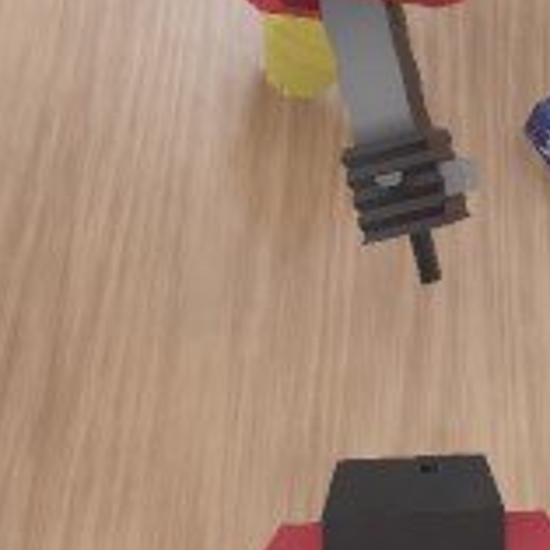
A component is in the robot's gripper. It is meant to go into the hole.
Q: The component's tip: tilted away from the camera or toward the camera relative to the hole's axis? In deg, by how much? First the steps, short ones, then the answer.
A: If it were straight, the component would be seen about 87° from end-on
It's seen about 86° from end-on
Its rear end leans 87 - 86 = 1° toward the camera, so its tip points away from the camera
Final answer: away, 1°
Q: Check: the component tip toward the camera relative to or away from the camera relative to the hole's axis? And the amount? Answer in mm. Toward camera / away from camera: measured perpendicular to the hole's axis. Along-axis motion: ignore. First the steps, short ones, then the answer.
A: Tip at (432, 281), hole at (430, 467)
Gap along the axis ≈ 19.2 mm
Pushed straight in, it lands at (439, 468)
Its miss has a component of 1.1 px toward the camera
Scale that way ≈ 2.09 px/mm
Offset = 1.1 / 2.09 = 0.5 mm
Final answer: toward, 0.5 mm
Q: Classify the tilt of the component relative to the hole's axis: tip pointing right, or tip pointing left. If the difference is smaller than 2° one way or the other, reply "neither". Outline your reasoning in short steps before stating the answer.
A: Tip at (432, 281)
20 mm back along its center line: (381, 83)
If it were straight, that would be at (424, 78)
The difference has a component of 42.5 px left
At about 10.21 px/mm, that's 42.5 / 10.21 = 4.2 mm
Its rear end leans asin(4.2 / 20) = 12° that way, so its tip points right
Final answer: right
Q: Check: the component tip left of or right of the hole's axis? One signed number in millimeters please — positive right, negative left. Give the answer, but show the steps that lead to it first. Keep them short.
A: Tip at (432, 281), hole at (430, 467)
Gap along the axis ≈ 19.2 mm
Pushed straight in, it lands at (439, 468)
Its miss has a component of 9.2 px right
Scale that way ≈ 9.71 px/mm
Offset = 9.2 / 9.71 = 0.9 mm
Final answer: 0.9
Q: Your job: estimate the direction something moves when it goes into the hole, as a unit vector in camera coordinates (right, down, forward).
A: [0.03, 0.99, 0.13]
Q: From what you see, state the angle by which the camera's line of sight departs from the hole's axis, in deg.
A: 78°
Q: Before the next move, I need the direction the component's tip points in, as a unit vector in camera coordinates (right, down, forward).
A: [0.24, 0.96, 0.16]
